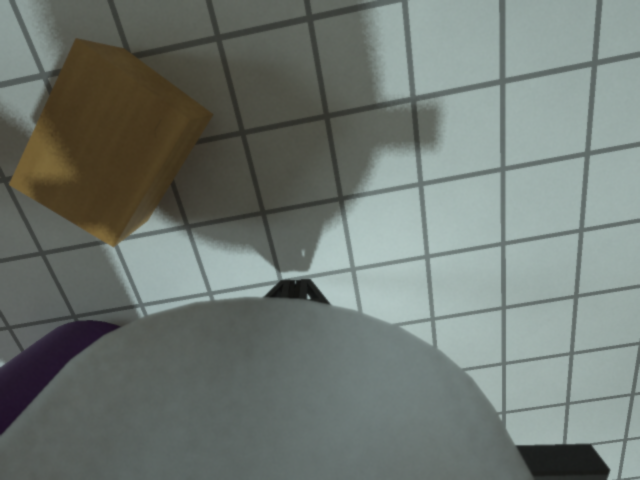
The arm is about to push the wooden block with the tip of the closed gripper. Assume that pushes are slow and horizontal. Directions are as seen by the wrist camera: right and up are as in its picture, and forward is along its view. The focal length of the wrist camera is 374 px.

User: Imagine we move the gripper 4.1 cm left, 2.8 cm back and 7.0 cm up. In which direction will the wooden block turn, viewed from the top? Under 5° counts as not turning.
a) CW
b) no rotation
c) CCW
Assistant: c
